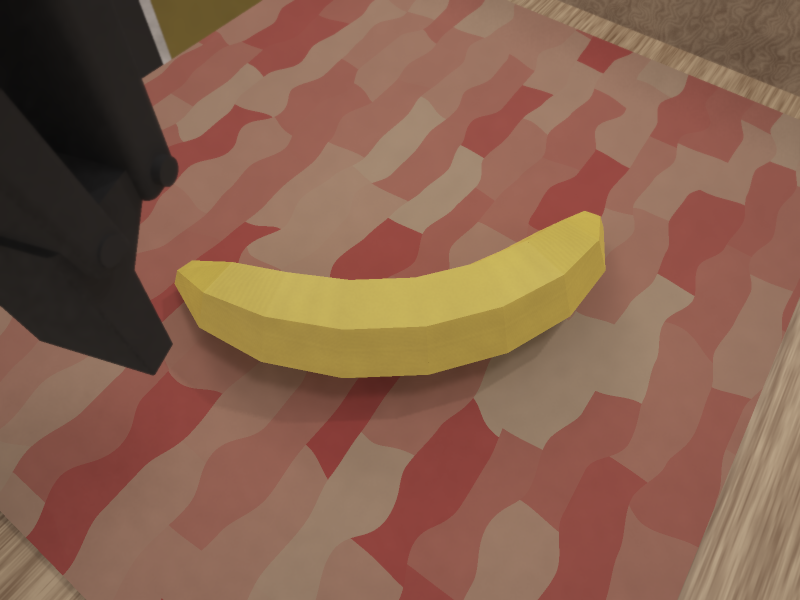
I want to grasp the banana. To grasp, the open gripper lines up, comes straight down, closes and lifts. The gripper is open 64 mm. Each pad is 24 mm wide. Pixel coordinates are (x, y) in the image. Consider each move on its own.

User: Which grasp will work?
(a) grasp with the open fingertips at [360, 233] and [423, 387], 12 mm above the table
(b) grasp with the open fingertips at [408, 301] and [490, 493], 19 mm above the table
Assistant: (a)
